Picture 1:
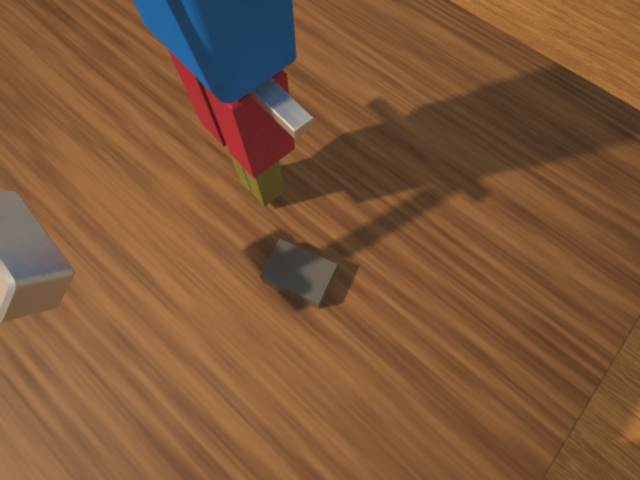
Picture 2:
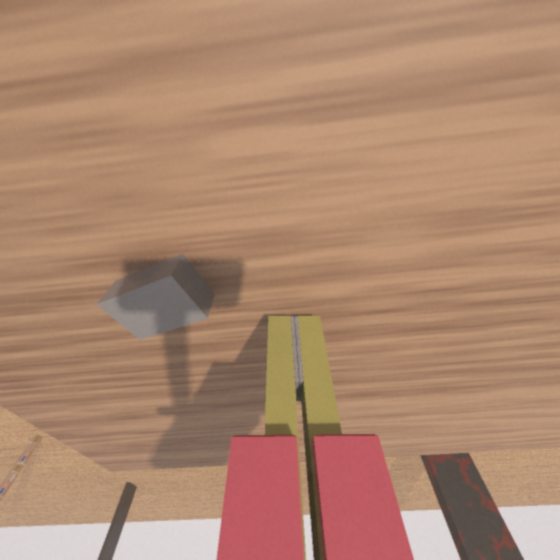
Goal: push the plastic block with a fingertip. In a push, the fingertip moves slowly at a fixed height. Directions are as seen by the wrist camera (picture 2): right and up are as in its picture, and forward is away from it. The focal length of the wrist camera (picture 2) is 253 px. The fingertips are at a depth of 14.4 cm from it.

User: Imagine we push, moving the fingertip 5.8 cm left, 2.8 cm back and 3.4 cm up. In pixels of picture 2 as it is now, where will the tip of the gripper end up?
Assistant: (169, 263)

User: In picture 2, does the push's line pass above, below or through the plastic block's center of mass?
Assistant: Above it

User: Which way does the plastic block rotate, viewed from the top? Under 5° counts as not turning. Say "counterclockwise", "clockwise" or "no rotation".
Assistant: counterclockwise

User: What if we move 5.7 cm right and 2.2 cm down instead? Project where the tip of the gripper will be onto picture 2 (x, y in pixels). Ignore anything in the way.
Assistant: (393, 366)

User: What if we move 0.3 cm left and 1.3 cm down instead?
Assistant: (288, 350)
